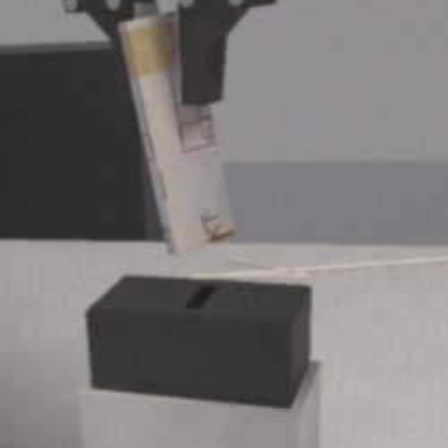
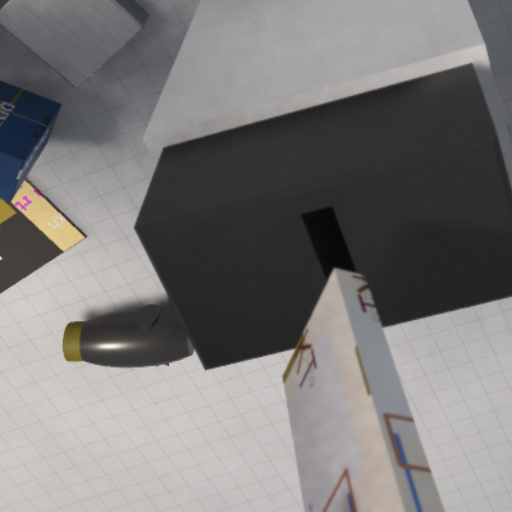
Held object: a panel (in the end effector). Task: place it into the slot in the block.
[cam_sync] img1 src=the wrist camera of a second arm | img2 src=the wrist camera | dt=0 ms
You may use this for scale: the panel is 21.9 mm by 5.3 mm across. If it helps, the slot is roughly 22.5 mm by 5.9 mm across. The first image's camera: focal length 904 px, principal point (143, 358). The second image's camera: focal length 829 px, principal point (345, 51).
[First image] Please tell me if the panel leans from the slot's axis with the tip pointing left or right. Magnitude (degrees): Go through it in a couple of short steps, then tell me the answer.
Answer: Tip at (202, 244)
50 mm back along its center line: (168, 81)
If it were straight, that would be at (197, 78)
The difference has a component of 29.1 px left
At about 3.42 px/mm, that's 29.1 / 3.42 = 8.5 mm
Its back end leans asin(8.5 / 50) = 10° that way, so its tip points right
Final answer: right, 10°

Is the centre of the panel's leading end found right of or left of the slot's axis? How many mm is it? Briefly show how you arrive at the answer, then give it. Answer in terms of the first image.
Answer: Tip at (202, 244), slot at (200, 297)
Gap along the axis ≈ 18.0 mm
Pushed straight in, it lands at (203, 299)
Its miss has a component of 3.1 px right
Scale that way ≈ 3.12 px/mm
Offset = 3.1 / 3.12 = 1.0 mm
Final answer: right, 1.0 mm

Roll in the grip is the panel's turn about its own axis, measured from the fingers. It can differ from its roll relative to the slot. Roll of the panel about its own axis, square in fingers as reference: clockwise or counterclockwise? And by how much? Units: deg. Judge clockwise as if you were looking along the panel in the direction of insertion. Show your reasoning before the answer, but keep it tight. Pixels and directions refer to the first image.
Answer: Across its tip, its midline runs from (173, 255) to (230, 234)
Square in the fingers, that would run from (184, 255) to (218, 235)
So it's rolled about 27° clockwise
Final answer: clockwise, 27°

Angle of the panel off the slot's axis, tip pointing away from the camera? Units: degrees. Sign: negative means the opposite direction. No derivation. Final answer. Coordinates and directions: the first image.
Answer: -4

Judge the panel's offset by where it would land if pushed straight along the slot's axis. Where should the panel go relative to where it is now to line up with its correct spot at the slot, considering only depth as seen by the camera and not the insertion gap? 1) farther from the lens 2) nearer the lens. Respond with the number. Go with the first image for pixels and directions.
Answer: 1

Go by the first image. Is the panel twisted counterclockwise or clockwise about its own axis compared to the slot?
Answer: clockwise

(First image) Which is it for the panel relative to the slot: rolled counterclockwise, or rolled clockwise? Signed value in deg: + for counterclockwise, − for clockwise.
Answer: -41
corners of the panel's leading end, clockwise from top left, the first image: (168, 254), (226, 234), (235, 235), (177, 255)
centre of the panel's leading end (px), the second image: (322, 325)
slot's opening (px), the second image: (335, 259)
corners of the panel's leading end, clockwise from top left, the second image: (334, 267), (364, 274), (311, 381), (282, 375)
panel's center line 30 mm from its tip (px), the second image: (361, 485)
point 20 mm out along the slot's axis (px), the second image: (334, 340)
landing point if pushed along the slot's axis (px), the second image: (324, 254)
